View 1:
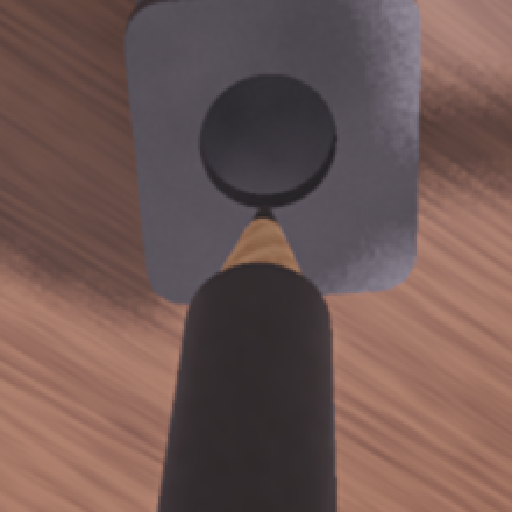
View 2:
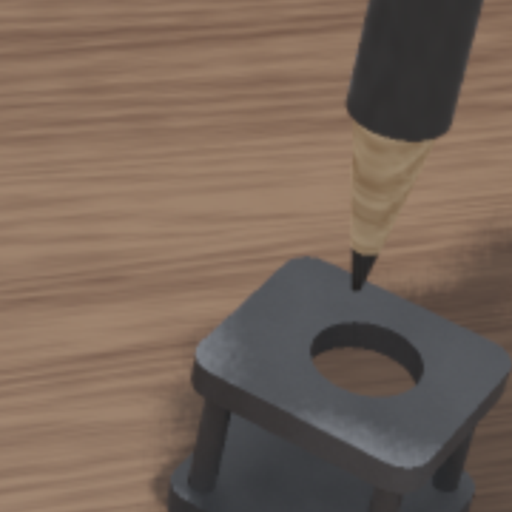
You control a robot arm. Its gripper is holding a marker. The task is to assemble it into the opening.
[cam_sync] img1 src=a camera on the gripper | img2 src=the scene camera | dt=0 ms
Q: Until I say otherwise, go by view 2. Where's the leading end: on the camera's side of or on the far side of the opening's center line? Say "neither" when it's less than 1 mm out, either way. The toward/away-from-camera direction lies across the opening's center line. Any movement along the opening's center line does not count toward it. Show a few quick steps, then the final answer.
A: View 2: leading end at [355, 288], opening at [367, 358]
View 1: leading end at [264, 210], opening at [267, 143]
Let g be the gap along the axis, d the offset away from view 2's camera, and s the offset to the right in view 2
s ≈ -4.6 mm
In view 2 it looks 10.9 mm out along the axis: 0.78 g + 0.62 d = 10.9
In view 1 it looks -1.1 mm across the axis (right is positive): -0.95 d - 0.32 s = -1.1
Solving: g = 11.8 mm, d = 2.7 mm
So: Far side
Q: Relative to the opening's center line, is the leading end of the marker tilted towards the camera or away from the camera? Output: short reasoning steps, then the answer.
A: Leading end at [355, 288]
50 mm back along its center line: [418, 31]
If it were straight, that would be at [416, 39]
The difference has a component of 8.4 px away from the camera
At about 3.42 px/mm, that's 8.4 / 3.42 = 2.5 mm
Its back end leans asin(2.5 / 50) = 3° that way, so its leading end points towards the camera
So: Towards
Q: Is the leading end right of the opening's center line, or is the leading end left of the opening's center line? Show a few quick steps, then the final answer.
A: Leading end at [355, 288], opening at [367, 358]
Gap along the axis ≈ 11.9 mm
Pushed straight in, it lands at [342, 342]
Its miss has a component of 27.3 px left
Scale that way ≈ 5.94 px/mm
Offset = 27.3 / 5.94 = 4.6 mm
So: Left
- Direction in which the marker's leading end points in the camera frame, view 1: [0.09, -0.59, 0.80]
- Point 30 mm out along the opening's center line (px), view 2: [402, 218]
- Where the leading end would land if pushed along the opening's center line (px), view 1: [262, 179]
